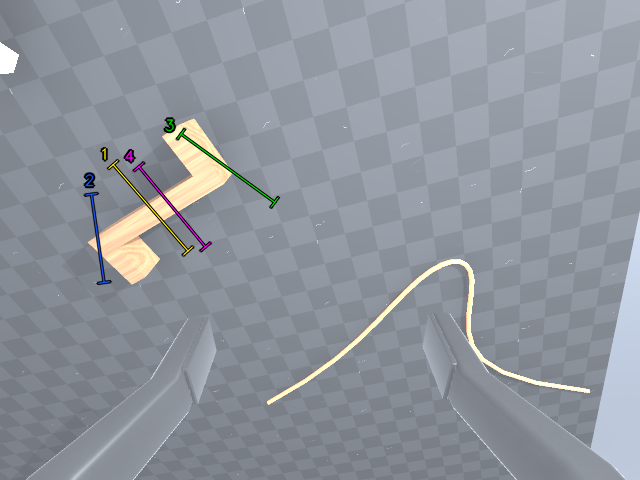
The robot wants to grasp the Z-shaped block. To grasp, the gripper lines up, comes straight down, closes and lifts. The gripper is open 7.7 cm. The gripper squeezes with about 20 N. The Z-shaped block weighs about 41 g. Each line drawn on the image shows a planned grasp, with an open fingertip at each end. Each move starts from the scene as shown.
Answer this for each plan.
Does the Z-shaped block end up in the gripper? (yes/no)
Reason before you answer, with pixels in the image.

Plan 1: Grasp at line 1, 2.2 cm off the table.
Open fingertips: [113, 164] and [187, 250]
Way in: clear.
The fingers overlap it by 0.5 cm from their tips.
Width at the pads: 1.3 cm
Once gripped, the pads press on it head-on.
Weight: about 41 g
Center of mass: [160, 207], 0.1 cm horizontally from the middle of where it's gripped
The pads can hold that.
Answer: yes

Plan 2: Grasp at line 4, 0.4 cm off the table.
Open fingertips: [138, 166] and [205, 246]
Way in: clear.
The fingers overlap it by 2.3 cm from their tips.
Width at the pads: 1.4 cm
Once gripped, the pads press on it head-on.
Weight: about 41 g
Center of mass: [160, 207], 0.2 cm horizontally from the middle of where it's gripped
The pads can hold that.
Answer: yes
